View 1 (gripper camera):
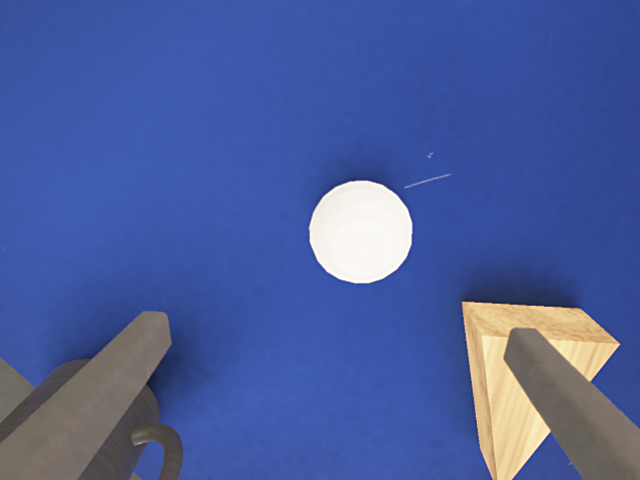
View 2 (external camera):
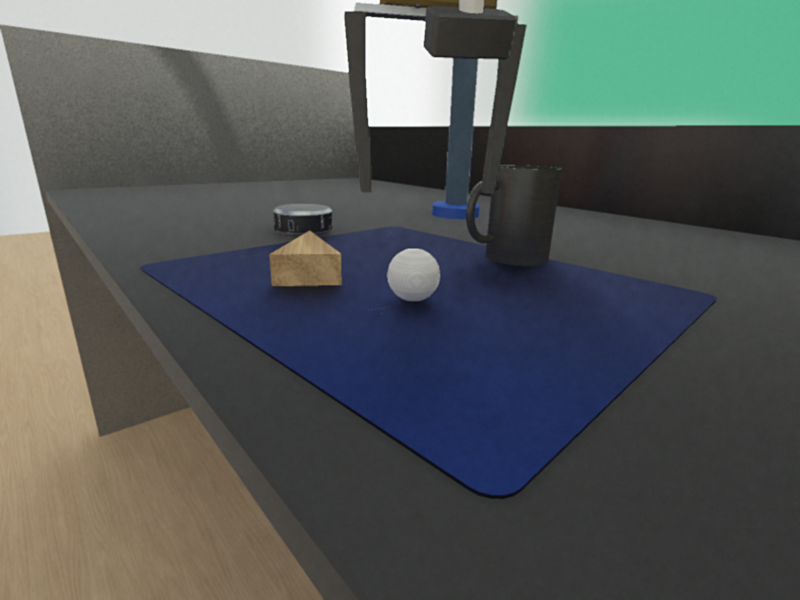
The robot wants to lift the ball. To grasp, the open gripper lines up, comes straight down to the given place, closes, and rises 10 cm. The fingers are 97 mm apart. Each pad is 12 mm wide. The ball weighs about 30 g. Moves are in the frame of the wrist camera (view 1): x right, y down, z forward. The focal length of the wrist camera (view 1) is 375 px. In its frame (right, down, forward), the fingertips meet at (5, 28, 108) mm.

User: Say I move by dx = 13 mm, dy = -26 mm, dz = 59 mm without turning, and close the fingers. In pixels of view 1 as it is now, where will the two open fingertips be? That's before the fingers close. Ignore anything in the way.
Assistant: (250, 240) and (468, 248)

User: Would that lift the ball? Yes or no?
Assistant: Yes

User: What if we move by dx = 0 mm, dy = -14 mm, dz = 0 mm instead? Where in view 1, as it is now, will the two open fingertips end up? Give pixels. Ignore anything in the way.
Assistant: (169, 283) and (506, 297)

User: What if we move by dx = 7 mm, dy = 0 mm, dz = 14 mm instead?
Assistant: (208, 319) and (507, 332)
